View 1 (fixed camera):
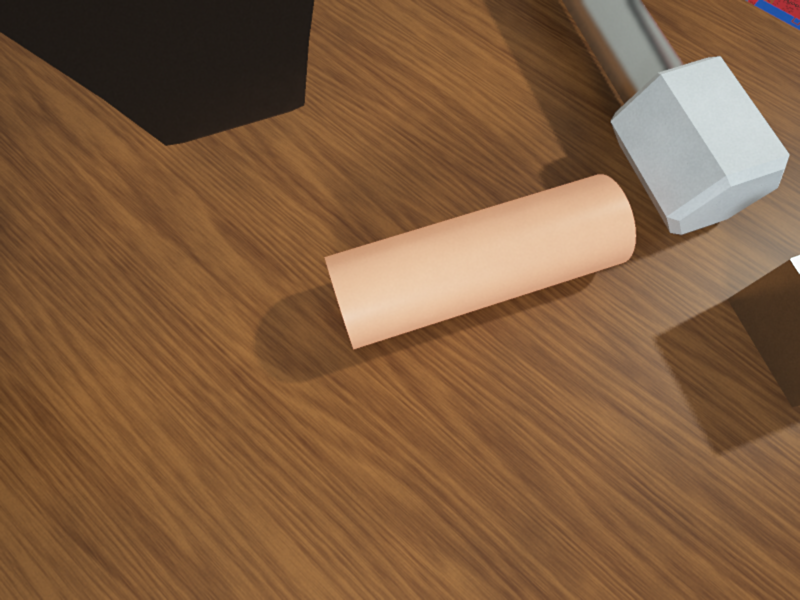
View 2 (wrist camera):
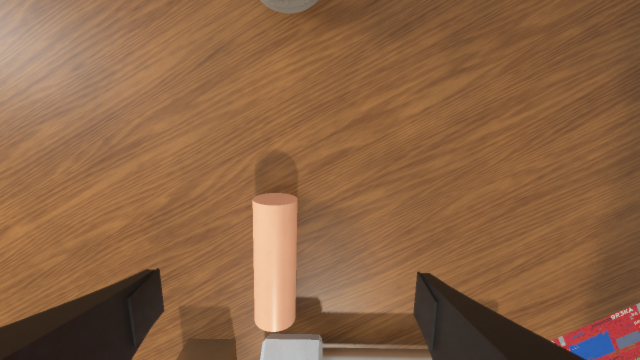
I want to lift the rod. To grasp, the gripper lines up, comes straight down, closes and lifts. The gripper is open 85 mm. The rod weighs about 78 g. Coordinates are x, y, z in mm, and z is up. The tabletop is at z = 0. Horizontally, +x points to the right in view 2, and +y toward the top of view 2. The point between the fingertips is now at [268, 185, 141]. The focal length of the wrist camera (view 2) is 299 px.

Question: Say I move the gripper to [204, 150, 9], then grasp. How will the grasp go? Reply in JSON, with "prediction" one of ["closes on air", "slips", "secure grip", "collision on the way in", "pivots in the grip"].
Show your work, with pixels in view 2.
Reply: Open fingertips: [172, 232] and [279, 234]
Their height above the table: 9 mm
Way in: a finger hits the rod at [274, 237].
Answer: {"prediction": "collision on the way in"}
